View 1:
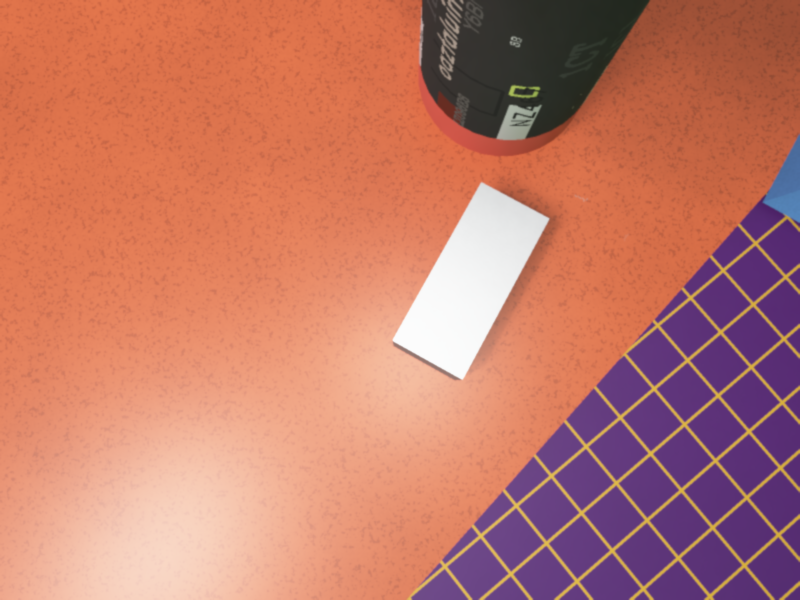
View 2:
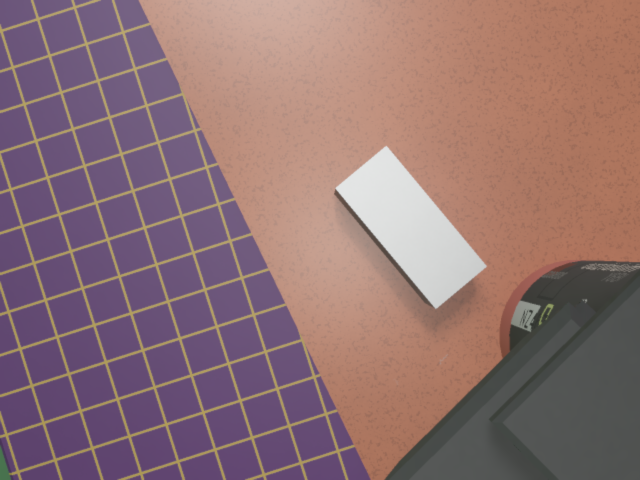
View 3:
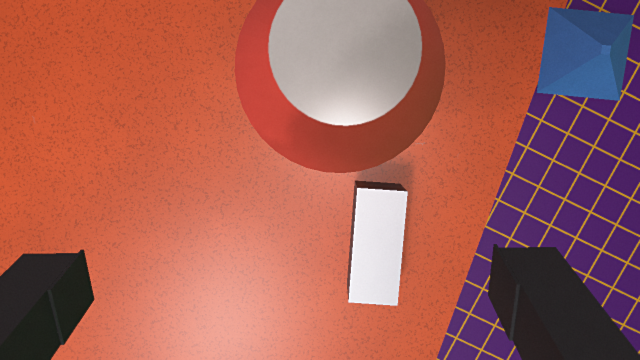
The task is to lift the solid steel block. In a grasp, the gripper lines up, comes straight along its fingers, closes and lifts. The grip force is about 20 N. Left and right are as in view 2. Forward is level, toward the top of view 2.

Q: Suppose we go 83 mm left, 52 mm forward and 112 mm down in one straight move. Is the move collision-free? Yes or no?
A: Yes
